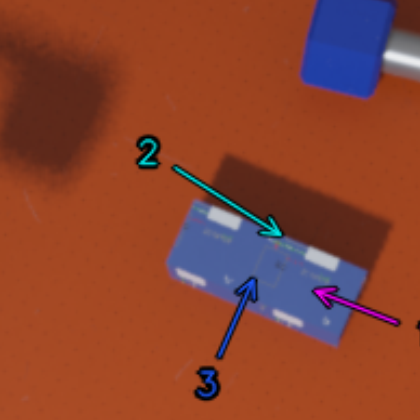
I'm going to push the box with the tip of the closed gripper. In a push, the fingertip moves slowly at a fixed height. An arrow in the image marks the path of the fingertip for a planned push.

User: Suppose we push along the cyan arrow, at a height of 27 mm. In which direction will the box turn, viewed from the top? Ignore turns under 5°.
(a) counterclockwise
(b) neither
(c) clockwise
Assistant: b
